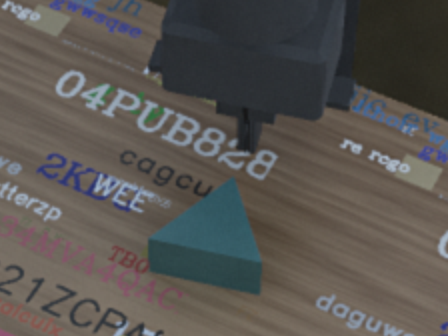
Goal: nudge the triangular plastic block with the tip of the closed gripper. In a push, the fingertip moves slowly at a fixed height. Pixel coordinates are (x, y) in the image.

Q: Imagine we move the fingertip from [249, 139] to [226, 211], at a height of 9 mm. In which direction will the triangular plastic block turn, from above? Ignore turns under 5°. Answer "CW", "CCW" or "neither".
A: neither
